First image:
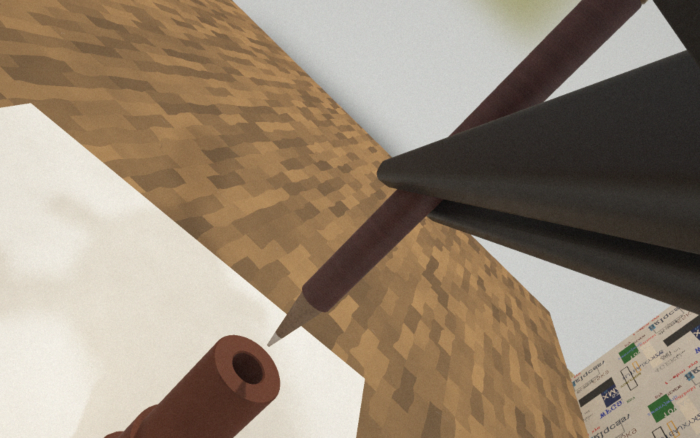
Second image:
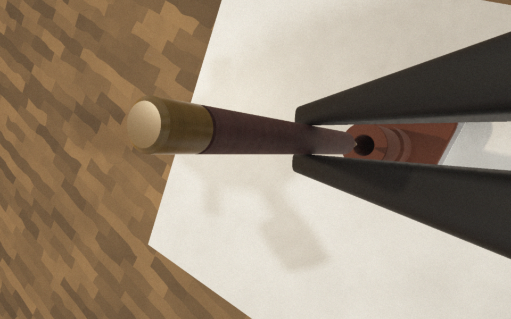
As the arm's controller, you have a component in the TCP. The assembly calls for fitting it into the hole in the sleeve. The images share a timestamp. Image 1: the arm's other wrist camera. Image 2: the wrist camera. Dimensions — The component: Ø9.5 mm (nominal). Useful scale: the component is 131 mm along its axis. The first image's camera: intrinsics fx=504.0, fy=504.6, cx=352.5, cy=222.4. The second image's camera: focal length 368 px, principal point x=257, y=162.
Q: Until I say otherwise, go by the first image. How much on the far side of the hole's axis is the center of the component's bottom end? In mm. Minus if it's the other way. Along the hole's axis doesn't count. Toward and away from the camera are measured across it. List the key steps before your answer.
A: The first image: leading end at x=268, y=345, hole at x=248, y=367
The second image: leading end at x=356, y=144, hole at x=363, y=145
Let g be the gap along the axis, d the offset away from the first image's camera, and s the offset downward in the first image
s ≈ -0.5 mm
In the first image it looks 7.7 mm out along the axis: 0.79 g + 0.62 d = 7.7
In the second image it looks 3.4 mm out along the axis: 0.23 g + 0.86 d - 0.46 s = 3.4
Solving: g = 8.7 mm, d = 1.4 mm
=> 1.4

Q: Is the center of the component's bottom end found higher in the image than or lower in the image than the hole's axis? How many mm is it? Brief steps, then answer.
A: Leading end at x=268, y=345, hole at x=248, y=367
Gap along the axis ≈ 8.7 mm
Pushed straight in, it lands at x=249, y=364
Its miss has a component of 1.6 px up in the image
Scale that way ≈ 3.58 px/mm
Offset = 1.6 / 3.58 = 0.4 mm
=> higher, 0.4 mm
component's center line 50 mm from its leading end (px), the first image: x=392, y=221
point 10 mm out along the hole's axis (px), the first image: x=270, y=345
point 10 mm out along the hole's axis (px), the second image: x=358, y=144
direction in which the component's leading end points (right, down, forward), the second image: [0.49, -0.02, 0.87]
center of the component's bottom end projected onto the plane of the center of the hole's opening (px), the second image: x=360, y=144
